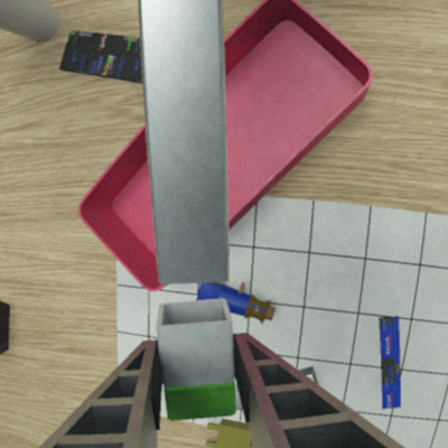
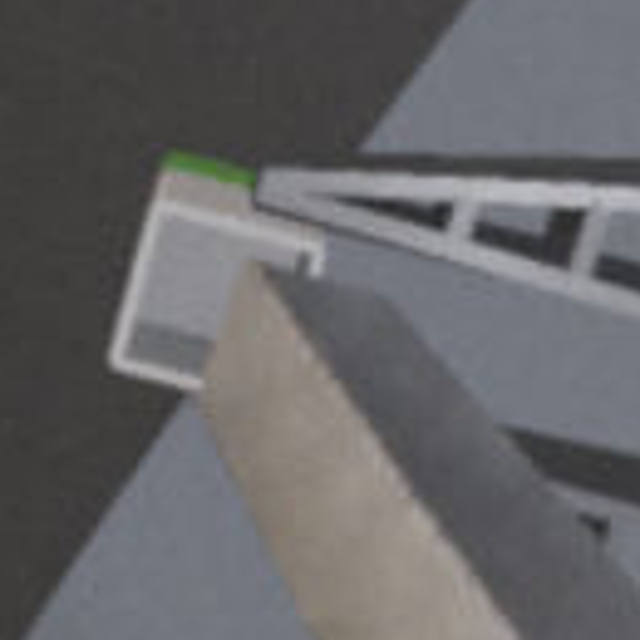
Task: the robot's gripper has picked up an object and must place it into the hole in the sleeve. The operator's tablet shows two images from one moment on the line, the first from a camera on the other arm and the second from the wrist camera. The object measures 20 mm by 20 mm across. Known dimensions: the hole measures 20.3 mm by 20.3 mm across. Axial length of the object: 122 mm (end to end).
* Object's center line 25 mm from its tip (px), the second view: (342, 425)
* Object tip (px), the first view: (194, 267)
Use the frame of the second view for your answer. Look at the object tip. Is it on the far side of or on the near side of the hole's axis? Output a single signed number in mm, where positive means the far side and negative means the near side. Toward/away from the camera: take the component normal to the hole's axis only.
1.1
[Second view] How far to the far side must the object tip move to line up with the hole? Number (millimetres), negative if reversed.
-1.1
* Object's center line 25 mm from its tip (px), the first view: (190, 186)
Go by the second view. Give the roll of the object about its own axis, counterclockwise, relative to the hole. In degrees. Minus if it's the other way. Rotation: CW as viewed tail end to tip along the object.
-3
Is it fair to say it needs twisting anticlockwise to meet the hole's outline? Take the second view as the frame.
Yes
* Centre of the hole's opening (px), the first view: (193, 312)
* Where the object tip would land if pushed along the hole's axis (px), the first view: (198, 322)
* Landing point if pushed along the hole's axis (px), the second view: (292, 315)
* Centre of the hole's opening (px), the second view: (216, 305)
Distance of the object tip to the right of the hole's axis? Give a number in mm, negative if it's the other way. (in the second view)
10.0
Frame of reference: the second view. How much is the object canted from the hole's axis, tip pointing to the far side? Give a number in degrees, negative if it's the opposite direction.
-2
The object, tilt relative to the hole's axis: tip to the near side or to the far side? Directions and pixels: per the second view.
Near side
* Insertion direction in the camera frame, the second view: [-0.19, -0.36, 0.92]
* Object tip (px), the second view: (294, 353)
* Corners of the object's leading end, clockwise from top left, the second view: (245, 255), (395, 299), (341, 445), (192, 407)
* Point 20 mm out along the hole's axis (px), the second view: (212, 348)
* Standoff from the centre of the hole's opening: 17.4 mm
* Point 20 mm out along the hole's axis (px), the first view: (188, 252)
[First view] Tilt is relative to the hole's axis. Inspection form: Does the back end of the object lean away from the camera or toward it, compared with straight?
The back end leans 12° toward the camera.
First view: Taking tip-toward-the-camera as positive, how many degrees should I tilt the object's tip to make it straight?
12 degrees
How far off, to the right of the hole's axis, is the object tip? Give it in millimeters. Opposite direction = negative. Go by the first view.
1.5
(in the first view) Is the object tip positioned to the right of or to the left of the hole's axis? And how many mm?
1.5 mm right
